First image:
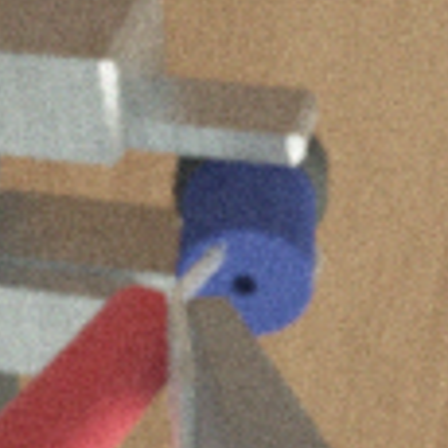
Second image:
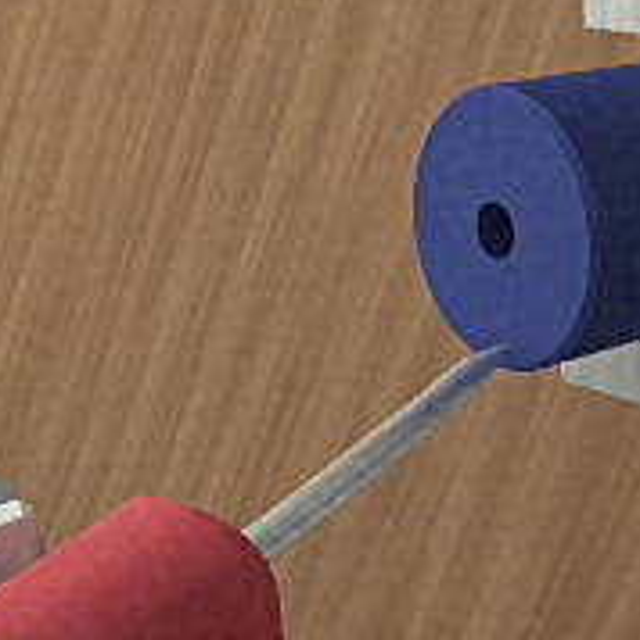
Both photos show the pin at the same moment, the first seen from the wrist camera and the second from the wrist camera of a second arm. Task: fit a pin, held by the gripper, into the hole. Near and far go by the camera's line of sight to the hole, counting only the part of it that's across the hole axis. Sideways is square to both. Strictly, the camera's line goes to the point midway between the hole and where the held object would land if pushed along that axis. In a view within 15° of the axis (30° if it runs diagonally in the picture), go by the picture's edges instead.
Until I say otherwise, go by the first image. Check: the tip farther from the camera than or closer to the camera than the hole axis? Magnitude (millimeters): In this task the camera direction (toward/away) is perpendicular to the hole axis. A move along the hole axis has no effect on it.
5.6 mm closer

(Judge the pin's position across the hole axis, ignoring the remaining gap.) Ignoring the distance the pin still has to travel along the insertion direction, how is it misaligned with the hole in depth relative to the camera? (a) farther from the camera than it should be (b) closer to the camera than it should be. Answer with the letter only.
b

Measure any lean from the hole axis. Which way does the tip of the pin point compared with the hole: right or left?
Right

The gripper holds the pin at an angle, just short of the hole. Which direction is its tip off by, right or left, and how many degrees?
Right, 17.3 degrees

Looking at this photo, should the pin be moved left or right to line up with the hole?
It should be moved right.

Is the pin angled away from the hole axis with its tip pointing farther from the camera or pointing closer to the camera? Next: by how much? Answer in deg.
12.0° farther

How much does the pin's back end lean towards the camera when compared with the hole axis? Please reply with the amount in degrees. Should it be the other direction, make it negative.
12.0
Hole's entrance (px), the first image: [243, 285]
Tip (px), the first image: [224, 244]
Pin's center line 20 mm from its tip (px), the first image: [158, 318]
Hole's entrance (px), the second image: [495, 230]
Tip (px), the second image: [508, 345]
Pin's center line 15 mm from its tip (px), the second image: [321, 497]
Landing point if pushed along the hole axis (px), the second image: [511, 344]
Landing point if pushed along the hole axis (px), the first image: [224, 243]
